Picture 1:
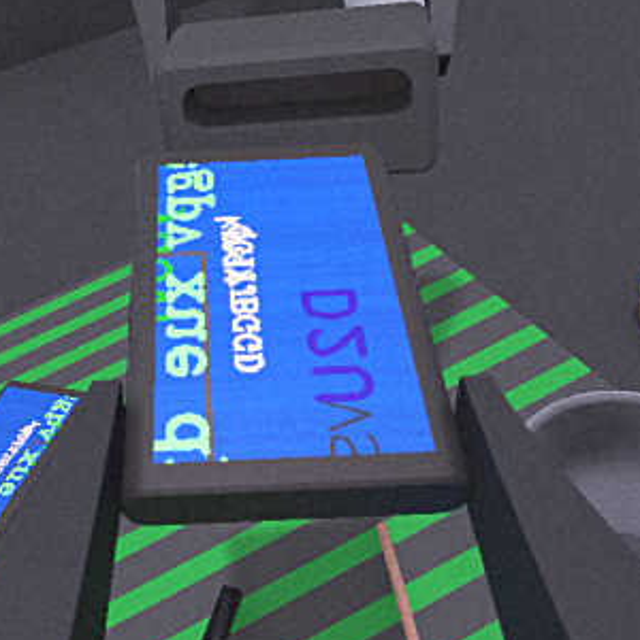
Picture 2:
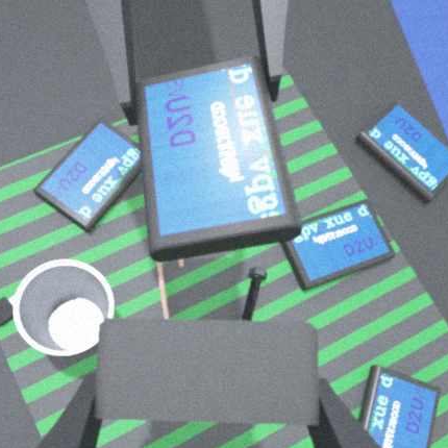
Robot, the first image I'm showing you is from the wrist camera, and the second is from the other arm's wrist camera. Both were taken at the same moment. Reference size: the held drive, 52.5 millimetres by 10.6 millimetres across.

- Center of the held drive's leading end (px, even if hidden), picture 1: (258, 165)
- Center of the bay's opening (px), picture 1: (295, 101)
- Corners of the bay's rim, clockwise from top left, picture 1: (179, 86), (412, 66), (413, 118), (187, 134)
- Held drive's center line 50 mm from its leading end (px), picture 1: (279, 349)
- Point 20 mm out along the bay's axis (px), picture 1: (290, 136)
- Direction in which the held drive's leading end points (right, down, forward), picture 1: [-0.03, -0.71, 0.70]
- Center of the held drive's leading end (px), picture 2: (224, 245)
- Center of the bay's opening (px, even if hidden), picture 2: (204, 323)
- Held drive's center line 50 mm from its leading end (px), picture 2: (206, 133)
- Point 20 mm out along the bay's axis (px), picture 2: (205, 263)
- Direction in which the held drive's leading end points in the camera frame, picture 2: [0.10, 0.92, -0.37]
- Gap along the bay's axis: 27 mm
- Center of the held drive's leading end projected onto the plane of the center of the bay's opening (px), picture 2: (224, 324)
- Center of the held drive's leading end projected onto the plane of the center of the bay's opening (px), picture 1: (268, 115)

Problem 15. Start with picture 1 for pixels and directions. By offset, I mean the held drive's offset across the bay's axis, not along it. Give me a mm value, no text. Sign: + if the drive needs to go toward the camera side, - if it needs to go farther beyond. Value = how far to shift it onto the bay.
5

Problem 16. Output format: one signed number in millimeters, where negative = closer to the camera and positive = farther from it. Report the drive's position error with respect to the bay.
5

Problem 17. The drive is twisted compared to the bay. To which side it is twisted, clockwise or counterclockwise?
Clockwise

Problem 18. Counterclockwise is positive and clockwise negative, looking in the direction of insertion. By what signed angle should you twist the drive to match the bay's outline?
+7°

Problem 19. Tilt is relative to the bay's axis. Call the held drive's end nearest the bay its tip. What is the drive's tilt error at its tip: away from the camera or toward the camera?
The tip is off by 12° toward the camera.

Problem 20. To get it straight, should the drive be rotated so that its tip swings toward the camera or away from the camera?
Away from the camera

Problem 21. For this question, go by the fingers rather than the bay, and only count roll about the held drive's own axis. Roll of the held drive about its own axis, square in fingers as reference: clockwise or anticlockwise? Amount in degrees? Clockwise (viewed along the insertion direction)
0°

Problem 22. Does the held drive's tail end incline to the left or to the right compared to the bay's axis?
Right

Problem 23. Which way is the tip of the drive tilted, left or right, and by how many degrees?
Left, 11 degrees

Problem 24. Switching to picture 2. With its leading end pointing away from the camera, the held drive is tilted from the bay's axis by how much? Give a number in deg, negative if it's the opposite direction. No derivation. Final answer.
-14
